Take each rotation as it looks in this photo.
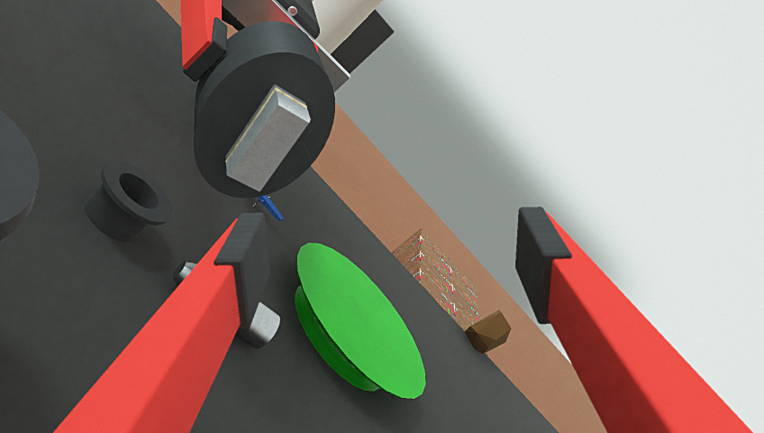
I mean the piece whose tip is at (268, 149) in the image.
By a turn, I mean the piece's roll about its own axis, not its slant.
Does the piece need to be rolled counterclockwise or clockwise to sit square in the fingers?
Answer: Clockwise
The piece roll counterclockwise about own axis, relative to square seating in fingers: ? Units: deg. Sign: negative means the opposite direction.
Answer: +11
